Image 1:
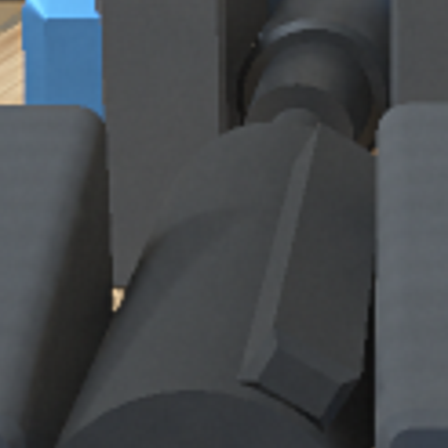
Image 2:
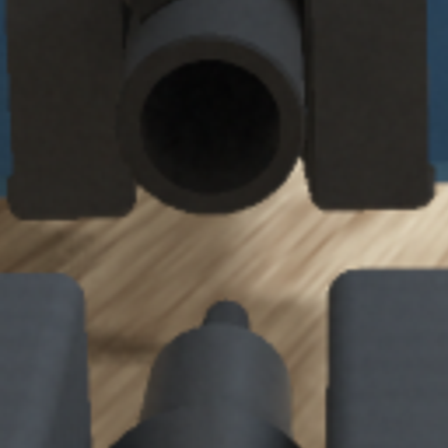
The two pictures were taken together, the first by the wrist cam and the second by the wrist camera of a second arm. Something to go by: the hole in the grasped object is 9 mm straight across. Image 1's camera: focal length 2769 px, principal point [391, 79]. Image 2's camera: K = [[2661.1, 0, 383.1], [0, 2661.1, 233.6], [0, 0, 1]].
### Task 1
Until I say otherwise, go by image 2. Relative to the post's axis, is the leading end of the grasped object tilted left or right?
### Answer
Right
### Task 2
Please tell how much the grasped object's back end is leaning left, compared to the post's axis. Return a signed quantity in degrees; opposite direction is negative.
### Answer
+2
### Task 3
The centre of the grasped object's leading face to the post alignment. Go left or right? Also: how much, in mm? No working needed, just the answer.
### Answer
Right, 2 mm
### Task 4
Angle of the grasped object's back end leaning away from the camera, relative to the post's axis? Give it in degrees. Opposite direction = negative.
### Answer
0
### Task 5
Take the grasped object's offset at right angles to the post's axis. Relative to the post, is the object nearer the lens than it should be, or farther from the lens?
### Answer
Nearer
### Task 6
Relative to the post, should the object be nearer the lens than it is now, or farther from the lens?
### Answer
Farther
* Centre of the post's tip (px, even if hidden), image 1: [285, 168]
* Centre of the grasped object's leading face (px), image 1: [276, 232]
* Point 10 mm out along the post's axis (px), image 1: [269, 204]
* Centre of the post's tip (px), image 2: [226, 320]
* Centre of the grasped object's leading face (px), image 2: [210, 127]
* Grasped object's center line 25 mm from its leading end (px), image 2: [215, 20]
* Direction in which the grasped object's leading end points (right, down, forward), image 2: [0.05, 0.35, -0.94]
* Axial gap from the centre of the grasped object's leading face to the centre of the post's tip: 27 mm
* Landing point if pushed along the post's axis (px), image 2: [188, 281]
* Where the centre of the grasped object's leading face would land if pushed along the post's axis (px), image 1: [316, 132]
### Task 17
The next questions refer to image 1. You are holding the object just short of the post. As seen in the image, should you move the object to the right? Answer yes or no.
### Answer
No
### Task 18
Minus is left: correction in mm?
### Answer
-2 mm
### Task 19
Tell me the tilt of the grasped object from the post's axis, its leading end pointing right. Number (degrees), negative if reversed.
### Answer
-2
